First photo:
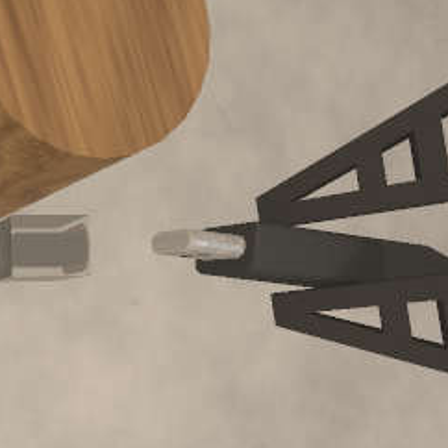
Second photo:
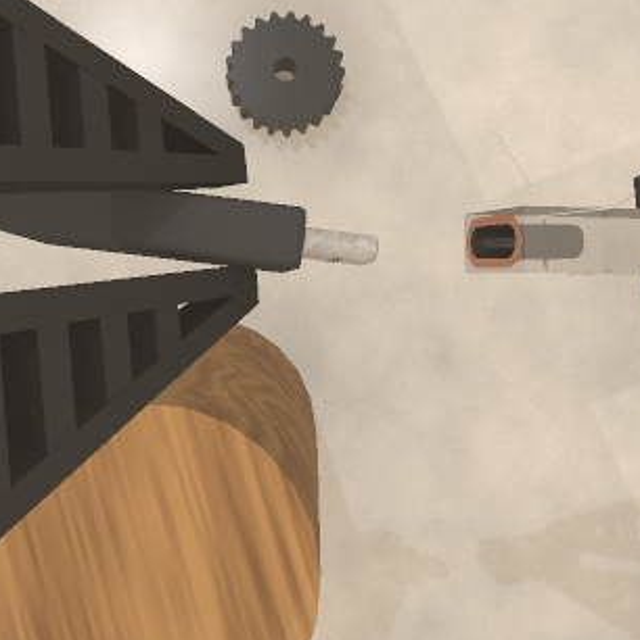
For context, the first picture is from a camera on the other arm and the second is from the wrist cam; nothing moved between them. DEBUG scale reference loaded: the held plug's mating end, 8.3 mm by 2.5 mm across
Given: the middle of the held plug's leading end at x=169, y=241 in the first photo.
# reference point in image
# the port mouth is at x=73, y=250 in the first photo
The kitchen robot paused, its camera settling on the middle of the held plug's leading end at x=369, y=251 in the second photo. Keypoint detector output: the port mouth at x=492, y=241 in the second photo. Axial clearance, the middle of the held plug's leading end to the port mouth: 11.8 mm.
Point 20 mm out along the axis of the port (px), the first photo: x=249, y=247
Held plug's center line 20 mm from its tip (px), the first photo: x=318, y=261
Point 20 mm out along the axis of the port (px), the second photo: x=290, y=238
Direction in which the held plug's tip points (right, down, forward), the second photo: [0.99, 0.13, 0.10]
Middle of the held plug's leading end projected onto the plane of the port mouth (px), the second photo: x=482, y=252
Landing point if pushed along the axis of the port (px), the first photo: x=67, y=242

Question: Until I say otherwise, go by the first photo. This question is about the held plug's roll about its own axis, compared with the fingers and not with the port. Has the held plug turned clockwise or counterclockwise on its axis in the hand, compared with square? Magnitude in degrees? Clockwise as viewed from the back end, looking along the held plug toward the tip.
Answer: 3.2 degrees counterclockwise

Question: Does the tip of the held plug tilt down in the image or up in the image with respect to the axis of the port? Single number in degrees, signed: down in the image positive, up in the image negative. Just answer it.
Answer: -7.4

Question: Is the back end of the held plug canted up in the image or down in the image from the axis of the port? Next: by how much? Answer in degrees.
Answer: 7.4 degrees down

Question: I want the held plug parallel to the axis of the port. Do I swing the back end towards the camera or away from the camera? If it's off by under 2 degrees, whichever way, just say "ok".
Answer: Towards

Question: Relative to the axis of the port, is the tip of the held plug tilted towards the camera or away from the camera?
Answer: Towards

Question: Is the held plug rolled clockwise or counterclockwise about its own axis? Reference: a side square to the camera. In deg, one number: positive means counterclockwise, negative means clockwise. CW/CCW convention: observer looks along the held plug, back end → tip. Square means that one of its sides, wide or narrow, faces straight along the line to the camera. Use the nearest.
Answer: -7.9

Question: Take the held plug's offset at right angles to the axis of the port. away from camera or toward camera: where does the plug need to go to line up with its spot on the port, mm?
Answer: toward camera, 2 mm
